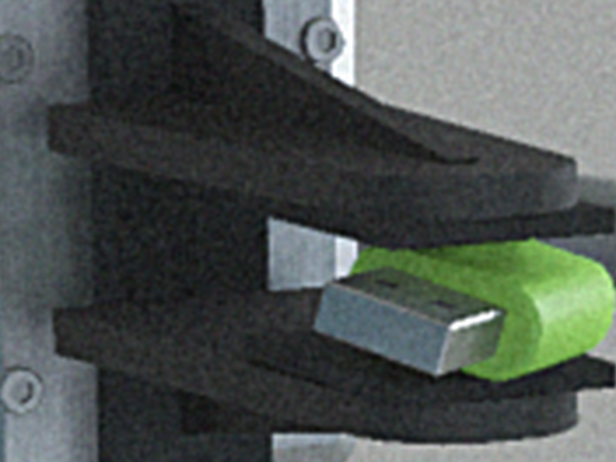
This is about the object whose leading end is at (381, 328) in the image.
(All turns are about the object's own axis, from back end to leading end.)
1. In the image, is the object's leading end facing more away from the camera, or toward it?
Toward
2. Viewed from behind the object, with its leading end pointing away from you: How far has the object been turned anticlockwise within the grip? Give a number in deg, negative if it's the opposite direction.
16
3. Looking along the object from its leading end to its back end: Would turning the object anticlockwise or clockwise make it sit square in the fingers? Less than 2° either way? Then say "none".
Anticlockwise
